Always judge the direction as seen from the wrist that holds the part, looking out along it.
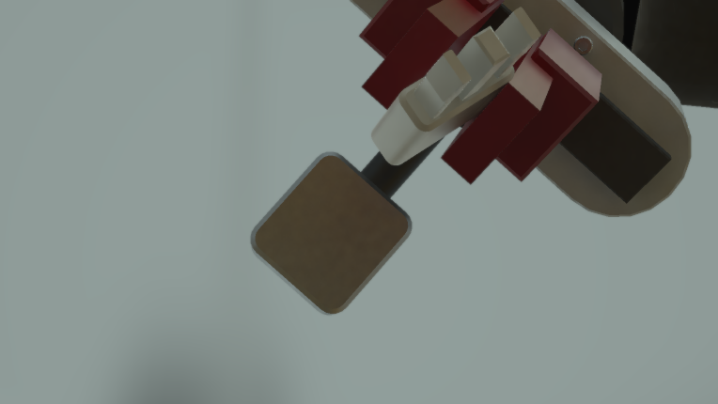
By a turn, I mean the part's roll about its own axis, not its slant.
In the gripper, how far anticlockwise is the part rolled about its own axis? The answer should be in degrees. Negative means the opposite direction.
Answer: 15
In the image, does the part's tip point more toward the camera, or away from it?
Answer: Toward
